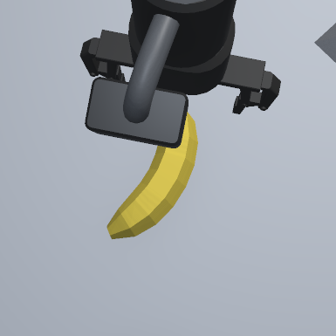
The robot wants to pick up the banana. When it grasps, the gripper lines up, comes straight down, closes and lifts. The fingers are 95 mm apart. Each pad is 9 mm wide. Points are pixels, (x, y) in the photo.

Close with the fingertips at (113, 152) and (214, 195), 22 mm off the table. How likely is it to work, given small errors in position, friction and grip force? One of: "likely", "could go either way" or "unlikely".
could go either way
